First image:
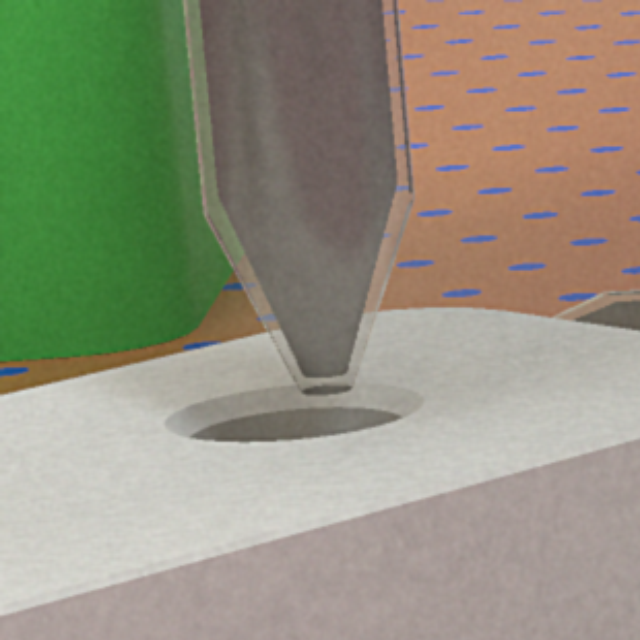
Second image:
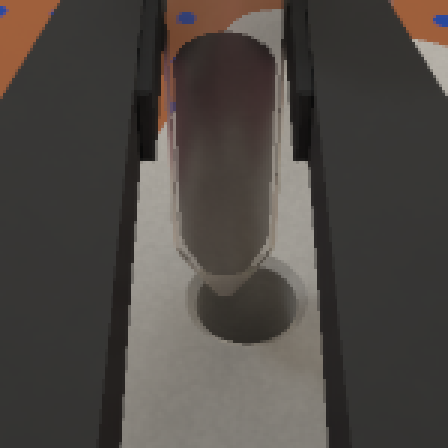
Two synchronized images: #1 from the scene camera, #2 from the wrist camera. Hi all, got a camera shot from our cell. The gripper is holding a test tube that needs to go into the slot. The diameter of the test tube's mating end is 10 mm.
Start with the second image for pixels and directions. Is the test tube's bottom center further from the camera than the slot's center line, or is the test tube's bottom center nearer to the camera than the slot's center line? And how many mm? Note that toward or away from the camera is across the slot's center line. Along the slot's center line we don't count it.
0.6 mm further
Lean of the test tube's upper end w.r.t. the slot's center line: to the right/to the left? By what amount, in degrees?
0.0°
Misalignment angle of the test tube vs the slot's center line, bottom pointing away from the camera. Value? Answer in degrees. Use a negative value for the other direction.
0.9
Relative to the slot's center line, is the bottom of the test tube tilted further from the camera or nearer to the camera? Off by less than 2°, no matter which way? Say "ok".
ok
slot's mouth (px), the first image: [294, 411]
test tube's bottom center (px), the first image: [326, 390]
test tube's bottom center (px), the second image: [224, 286]
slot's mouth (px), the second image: [246, 298]
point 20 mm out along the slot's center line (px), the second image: [249, 171]
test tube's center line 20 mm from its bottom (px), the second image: [224, 160]
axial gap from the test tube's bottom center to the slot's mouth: 1.3 mm
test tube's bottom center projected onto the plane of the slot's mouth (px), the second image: [224, 293]
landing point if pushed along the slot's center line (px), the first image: [329, 416]
